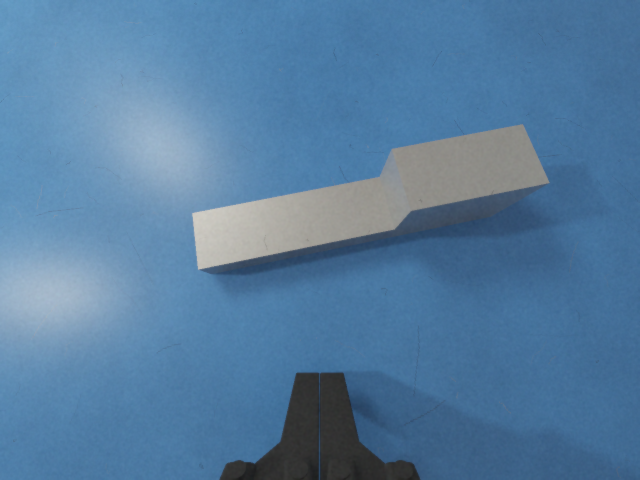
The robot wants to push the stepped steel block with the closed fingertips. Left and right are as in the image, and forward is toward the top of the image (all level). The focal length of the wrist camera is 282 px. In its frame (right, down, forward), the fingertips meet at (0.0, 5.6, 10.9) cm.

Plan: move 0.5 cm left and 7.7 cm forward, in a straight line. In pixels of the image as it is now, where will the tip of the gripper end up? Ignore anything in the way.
(309, 198)

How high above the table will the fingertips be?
1.1 cm

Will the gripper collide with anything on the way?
Yes

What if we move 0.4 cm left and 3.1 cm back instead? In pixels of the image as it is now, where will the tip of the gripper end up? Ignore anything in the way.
(309, 477)

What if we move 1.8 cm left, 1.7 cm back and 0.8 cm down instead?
(274, 426)

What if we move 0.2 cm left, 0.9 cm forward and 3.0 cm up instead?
(314, 374)
